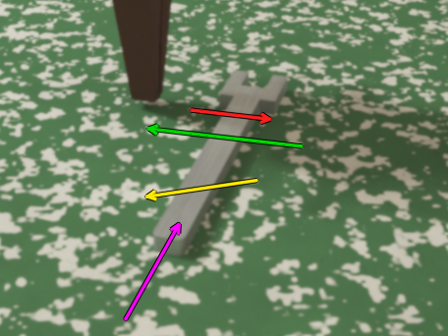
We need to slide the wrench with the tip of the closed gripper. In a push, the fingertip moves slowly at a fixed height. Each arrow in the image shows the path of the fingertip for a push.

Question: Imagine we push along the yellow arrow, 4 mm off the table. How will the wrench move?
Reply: It slides, and turns clockwise by about 20° (seen from above).
